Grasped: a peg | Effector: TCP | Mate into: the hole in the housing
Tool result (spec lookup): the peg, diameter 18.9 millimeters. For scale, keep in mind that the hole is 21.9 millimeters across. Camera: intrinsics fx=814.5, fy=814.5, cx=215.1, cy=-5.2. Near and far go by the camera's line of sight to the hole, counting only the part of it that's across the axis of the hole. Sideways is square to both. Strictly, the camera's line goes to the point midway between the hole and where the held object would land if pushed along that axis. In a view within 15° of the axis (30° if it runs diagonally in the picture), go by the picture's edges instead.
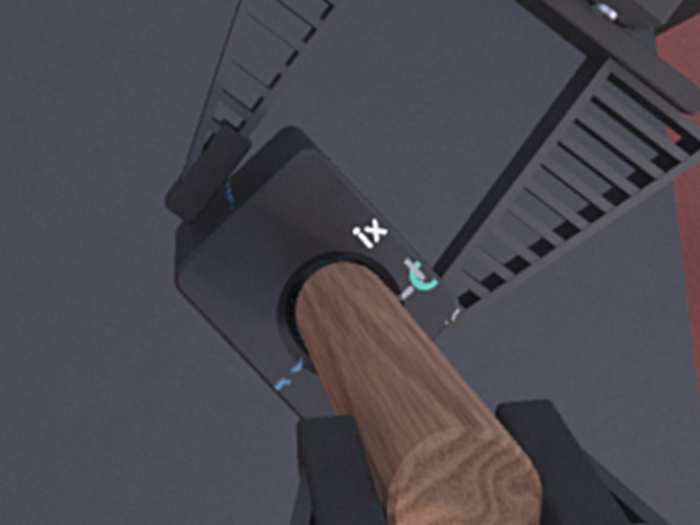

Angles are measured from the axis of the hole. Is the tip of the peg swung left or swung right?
It's swung left.
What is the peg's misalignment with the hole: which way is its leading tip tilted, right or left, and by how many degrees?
Left, 2 degrees
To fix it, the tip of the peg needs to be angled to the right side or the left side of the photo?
It needs to be angled to the right side.
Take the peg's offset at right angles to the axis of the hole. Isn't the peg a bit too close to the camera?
Yes
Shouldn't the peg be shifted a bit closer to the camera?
No
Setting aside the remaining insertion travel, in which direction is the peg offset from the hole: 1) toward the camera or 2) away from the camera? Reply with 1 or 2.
1
